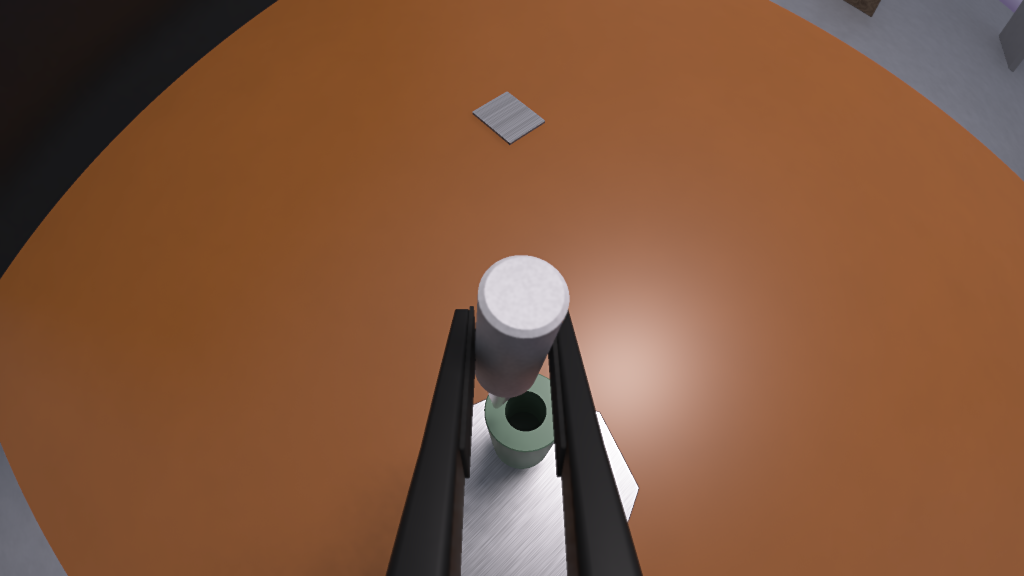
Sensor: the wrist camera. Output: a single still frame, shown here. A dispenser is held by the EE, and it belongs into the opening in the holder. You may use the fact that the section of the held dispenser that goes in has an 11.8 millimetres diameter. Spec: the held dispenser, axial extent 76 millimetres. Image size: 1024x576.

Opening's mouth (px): x=525, y=411
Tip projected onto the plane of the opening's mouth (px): x=497, y=411
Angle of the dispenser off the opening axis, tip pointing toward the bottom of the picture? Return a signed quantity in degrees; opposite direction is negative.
+2
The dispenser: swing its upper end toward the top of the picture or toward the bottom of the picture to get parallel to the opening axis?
Down
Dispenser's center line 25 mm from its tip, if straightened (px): x=493, y=385
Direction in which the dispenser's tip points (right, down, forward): [-0.09, 0.45, 0.89]
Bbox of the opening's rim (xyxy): [505, 391, 546, 431]
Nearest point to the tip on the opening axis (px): x=526, y=404
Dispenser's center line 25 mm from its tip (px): x=502, y=381
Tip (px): x=496, y=404
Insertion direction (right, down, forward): [0.00, 0.42, 0.91]
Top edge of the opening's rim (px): x=525, y=390
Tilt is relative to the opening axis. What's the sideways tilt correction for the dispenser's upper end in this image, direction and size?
Left, 5°
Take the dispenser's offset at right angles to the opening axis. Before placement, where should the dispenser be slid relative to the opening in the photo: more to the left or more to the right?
It should be slid more to the right.
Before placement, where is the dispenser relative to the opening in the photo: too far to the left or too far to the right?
It's too far to the left.
